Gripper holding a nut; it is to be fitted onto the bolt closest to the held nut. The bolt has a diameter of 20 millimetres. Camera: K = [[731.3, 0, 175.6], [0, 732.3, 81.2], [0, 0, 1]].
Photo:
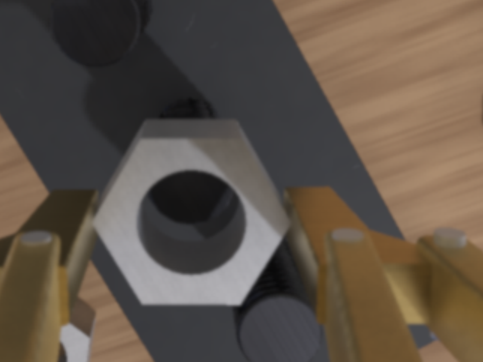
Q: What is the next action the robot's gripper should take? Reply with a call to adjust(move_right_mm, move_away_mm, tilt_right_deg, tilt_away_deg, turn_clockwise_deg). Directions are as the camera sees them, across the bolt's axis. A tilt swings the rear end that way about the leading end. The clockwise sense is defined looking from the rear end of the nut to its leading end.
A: adjust(0.0, 0.0, 0, 0, 0)
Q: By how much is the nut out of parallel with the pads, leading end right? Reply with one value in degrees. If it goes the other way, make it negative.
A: 0
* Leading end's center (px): (190, 194)
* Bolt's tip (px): (190, 184)
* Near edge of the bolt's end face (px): (189, 143)
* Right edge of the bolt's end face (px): (232, 183)
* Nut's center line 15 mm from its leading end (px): (191, 219)
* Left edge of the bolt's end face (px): (149, 184)
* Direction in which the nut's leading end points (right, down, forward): [0.01, -0.16, 0.99]
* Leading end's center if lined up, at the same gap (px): (190, 194)
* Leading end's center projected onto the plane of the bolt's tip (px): (190, 184)
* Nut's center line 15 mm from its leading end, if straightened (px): (191, 219)
